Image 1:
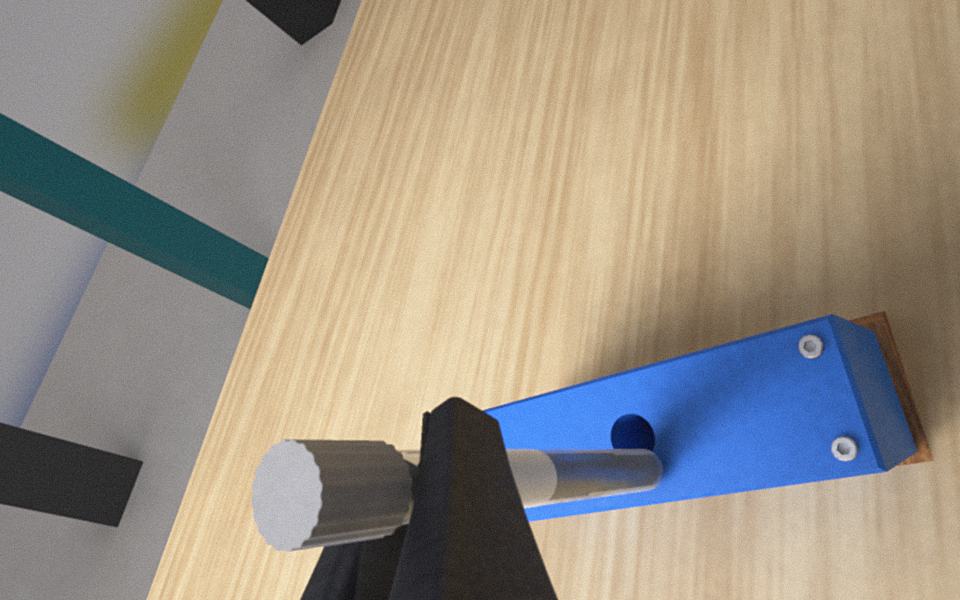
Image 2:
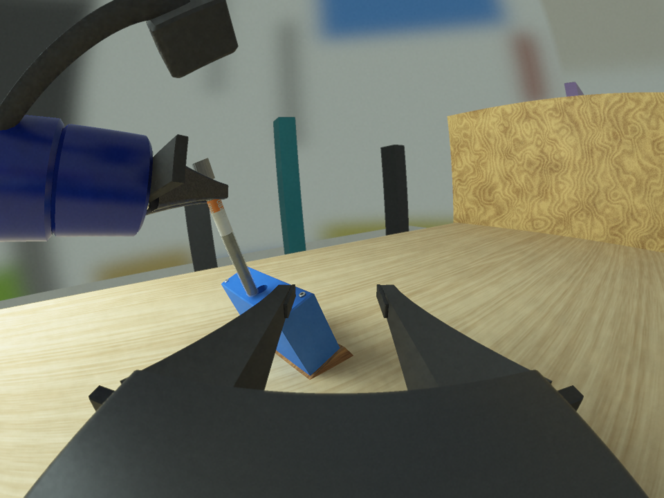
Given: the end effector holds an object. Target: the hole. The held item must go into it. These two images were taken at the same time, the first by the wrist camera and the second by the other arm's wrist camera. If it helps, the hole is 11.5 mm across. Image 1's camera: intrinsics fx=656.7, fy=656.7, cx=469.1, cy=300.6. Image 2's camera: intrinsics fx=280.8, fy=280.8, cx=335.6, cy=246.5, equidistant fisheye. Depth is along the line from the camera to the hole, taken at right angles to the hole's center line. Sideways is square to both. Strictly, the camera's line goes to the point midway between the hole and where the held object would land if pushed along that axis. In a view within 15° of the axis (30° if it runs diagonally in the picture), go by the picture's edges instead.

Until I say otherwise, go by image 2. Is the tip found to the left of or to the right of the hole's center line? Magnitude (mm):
6.8 mm left
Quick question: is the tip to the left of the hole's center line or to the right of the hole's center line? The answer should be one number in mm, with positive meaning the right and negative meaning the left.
-6.8
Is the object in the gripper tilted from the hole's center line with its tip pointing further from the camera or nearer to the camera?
Further
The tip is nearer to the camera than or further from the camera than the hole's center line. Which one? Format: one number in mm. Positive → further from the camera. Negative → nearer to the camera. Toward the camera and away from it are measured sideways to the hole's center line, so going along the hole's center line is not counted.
-4.0
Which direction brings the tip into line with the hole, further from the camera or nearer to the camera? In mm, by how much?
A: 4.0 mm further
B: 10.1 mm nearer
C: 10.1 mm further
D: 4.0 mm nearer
A
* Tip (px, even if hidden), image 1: (645, 469)
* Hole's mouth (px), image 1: (632, 438)
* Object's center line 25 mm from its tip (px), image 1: (598, 472)
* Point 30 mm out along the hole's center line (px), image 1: (567, 446)
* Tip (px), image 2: (253, 293)
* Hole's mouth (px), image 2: (260, 289)
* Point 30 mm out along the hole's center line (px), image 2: (243, 256)
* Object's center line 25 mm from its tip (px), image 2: (240, 265)
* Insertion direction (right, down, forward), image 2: [0.32, 0.85, 0.41]
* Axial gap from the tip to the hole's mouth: 1.8 mm
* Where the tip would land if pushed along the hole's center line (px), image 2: (254, 295)
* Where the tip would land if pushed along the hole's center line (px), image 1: (648, 469)
